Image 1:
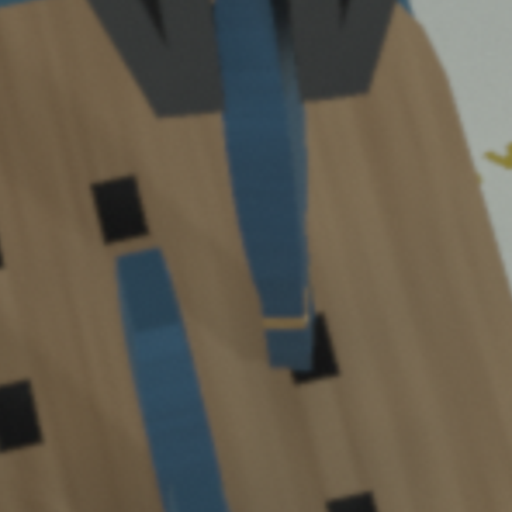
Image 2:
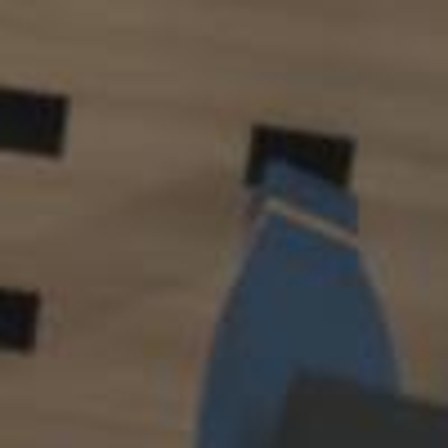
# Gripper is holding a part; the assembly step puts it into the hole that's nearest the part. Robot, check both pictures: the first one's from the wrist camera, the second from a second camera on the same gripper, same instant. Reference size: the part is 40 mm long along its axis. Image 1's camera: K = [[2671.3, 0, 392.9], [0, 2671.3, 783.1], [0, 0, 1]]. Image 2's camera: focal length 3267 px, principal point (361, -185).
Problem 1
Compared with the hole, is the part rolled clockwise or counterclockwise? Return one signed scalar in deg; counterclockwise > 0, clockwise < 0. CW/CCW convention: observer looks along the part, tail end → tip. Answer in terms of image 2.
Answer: -17

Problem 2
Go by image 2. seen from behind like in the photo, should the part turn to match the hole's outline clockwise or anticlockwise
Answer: anticlockwise

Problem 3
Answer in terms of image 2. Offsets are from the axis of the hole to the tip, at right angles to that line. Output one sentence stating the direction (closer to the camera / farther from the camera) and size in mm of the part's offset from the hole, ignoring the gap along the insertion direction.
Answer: The part is 1 mm farther from the camera.

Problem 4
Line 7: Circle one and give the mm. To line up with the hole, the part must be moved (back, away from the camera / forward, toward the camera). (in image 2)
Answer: Forward, toward the camera, 1 mm

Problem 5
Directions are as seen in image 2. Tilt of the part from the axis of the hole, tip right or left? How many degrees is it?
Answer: 0°

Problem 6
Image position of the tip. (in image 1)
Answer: (292, 340)

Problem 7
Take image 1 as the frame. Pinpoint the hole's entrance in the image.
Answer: (309, 348)

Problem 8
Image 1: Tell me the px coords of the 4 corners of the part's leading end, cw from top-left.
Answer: (274, 309), (314, 311), (310, 371), (269, 370)

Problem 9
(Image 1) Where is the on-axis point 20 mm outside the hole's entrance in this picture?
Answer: (289, 169)

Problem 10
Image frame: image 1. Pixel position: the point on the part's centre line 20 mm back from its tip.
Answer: (270, 157)

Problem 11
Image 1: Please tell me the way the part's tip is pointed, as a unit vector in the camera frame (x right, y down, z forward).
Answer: [0.02, 0.35, 0.94]

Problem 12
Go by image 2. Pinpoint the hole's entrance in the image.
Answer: (299, 162)

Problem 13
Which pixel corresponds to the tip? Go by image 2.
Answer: (302, 200)

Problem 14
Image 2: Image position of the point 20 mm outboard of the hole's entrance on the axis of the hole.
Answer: (298, 338)

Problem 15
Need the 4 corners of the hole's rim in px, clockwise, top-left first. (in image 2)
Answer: (252, 123), (357, 138), (346, 202), (242, 186)

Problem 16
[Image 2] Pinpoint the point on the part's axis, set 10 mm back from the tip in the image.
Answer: (301, 285)

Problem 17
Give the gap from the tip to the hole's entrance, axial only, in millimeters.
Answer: 2 mm

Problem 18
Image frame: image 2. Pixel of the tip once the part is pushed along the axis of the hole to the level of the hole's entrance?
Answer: (302, 185)

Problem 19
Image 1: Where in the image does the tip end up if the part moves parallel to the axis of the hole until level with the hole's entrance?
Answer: (294, 356)
